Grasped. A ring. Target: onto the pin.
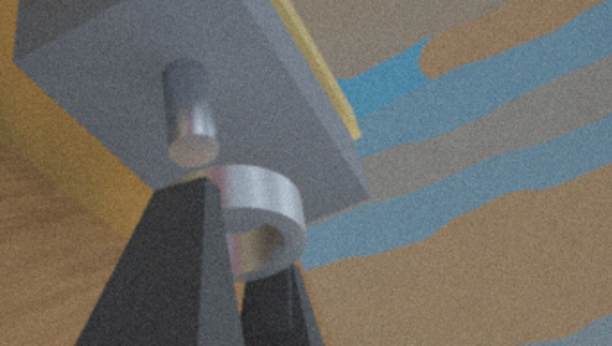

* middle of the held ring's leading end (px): (227, 207)
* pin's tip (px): (194, 150)
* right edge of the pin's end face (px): (219, 147)
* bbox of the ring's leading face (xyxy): [154, 163, 300, 244]
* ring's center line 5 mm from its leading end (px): (229, 229)
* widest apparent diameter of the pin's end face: 51 px
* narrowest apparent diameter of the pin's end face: 34 px
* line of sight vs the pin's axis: 48°
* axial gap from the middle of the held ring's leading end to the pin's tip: 15 mm
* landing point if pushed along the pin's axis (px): (219, 148)
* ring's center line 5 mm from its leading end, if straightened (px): (231, 228)
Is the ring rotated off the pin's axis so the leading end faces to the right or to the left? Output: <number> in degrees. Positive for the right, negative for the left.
3
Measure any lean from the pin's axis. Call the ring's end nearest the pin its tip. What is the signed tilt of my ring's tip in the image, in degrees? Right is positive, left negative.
3°
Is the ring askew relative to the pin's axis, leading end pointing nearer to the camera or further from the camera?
nearer
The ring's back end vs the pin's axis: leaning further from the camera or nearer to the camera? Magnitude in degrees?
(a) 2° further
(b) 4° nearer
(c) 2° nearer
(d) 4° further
d
